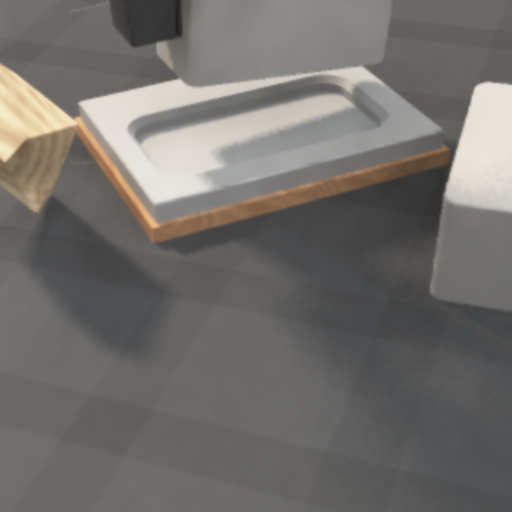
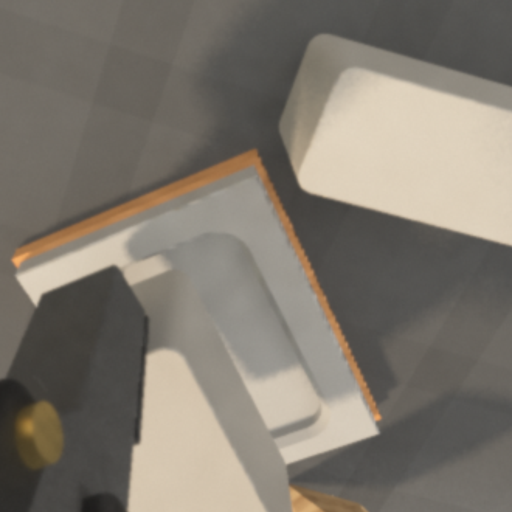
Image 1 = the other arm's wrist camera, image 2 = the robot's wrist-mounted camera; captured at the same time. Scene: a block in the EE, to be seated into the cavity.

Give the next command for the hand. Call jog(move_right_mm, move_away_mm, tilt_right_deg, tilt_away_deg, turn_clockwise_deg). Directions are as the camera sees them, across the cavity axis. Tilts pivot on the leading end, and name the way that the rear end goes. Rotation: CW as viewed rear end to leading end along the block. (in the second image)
jog(7.4, 3.1, 2, 5, 0)
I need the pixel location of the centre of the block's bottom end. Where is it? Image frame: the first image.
[270, 56]
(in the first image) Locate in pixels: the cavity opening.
[257, 121]
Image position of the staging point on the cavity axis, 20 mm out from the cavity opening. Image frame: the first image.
[258, 35]
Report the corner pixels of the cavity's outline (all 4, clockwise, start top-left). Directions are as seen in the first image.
[126, 122], [334, 73], [391, 120], [169, 176]
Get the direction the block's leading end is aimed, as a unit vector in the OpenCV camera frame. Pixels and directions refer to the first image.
[-0.05, 0.76, 0.65]
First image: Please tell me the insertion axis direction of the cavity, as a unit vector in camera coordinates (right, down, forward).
[0.05, 0.74, 0.67]
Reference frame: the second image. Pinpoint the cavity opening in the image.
[223, 357]
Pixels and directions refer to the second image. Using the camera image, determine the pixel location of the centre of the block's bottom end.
[186, 392]
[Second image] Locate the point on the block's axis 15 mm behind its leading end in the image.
[183, 459]
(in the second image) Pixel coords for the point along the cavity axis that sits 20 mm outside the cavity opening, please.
[230, 442]
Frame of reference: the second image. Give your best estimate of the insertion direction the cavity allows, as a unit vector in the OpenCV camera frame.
[0.01, -0.36, 0.93]
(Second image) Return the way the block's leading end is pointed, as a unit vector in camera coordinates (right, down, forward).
[0.04, -0.27, 0.96]
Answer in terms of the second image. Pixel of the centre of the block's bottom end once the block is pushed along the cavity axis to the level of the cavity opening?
[186, 346]
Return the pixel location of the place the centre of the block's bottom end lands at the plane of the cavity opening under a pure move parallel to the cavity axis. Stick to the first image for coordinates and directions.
[269, 105]
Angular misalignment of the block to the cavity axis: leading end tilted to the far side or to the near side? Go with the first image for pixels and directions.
near side
